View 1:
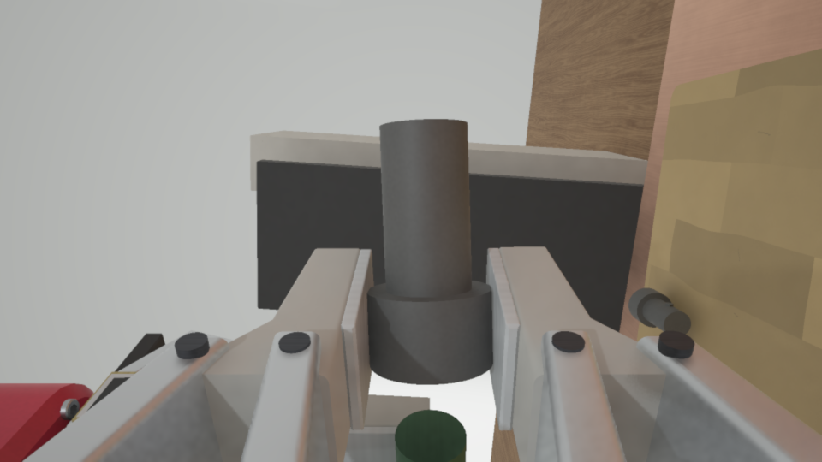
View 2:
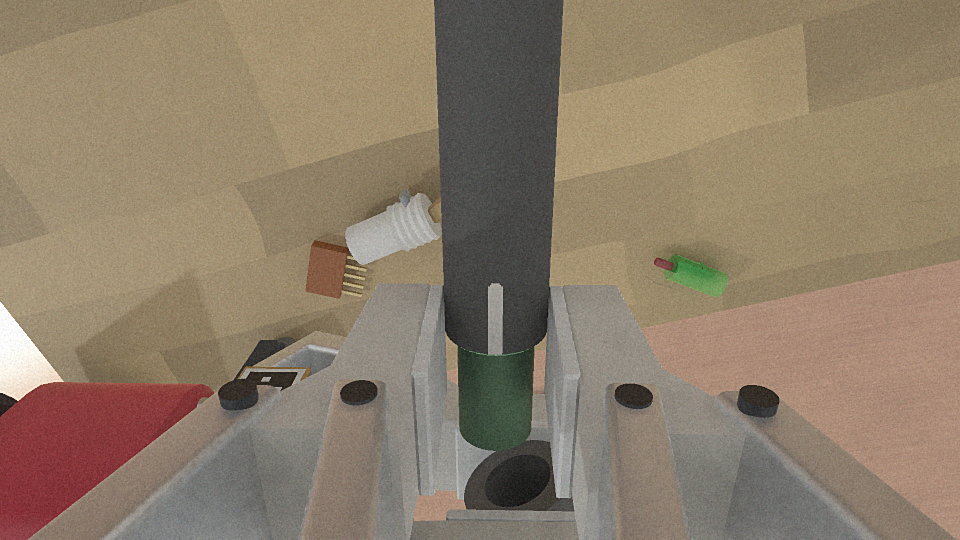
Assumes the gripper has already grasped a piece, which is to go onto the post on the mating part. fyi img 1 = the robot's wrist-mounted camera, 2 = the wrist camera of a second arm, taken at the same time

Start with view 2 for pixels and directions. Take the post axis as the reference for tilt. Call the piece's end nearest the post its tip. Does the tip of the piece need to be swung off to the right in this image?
Yes.
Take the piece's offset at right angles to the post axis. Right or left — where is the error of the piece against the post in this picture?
Right
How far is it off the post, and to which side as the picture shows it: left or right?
5 mm to the right
